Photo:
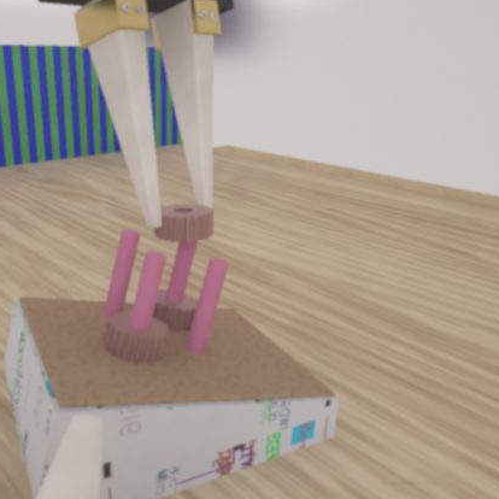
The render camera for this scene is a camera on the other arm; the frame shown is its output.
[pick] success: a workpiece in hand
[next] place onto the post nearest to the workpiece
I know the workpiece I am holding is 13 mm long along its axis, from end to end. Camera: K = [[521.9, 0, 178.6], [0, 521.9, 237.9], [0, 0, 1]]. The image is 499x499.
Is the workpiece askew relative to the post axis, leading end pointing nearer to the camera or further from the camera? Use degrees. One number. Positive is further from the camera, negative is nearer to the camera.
5
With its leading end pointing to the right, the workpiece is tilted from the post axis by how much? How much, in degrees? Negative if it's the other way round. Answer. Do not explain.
15
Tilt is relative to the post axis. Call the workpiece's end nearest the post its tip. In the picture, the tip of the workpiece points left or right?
right
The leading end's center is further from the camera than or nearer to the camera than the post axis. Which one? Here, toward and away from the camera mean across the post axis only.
nearer
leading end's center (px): (183, 233)
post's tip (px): (189, 239)
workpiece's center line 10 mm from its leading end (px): (183, 215)
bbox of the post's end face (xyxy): [180, 236, 197, 242]
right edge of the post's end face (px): (197, 241)
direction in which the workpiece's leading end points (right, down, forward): [0.02, 0.96, 0.29]
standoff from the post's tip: 4.7 mm
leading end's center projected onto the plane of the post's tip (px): (181, 242)
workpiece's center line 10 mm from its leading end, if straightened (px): (188, 216)
